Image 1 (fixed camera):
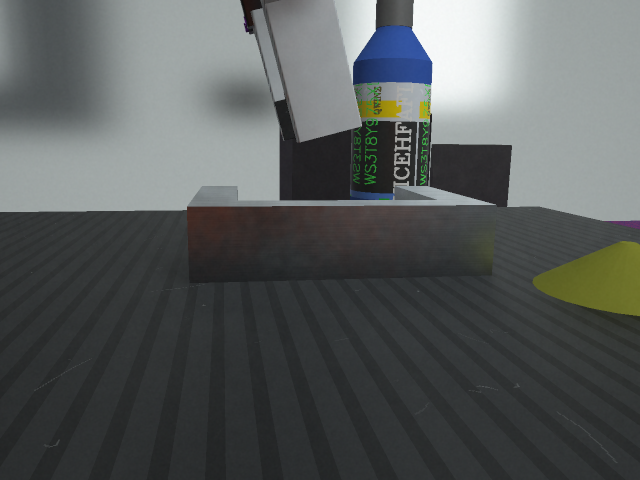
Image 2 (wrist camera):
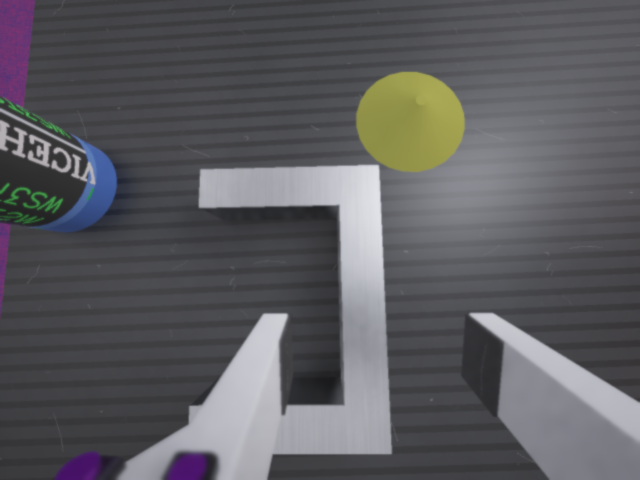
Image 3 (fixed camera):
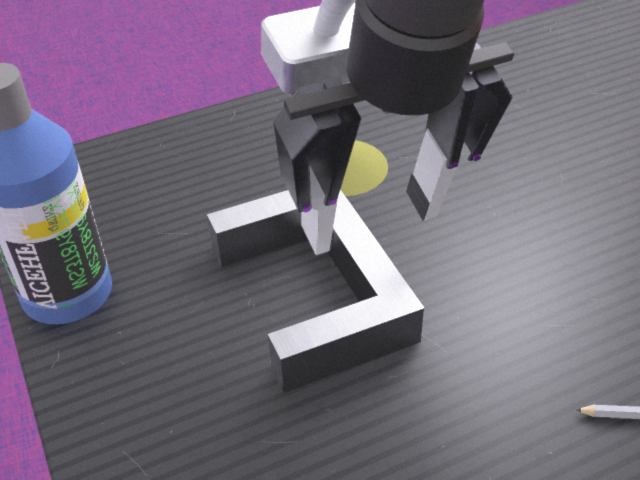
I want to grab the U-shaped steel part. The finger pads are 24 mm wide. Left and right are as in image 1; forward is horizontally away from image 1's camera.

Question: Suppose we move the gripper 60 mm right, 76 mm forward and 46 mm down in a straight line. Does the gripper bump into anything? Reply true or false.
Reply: true
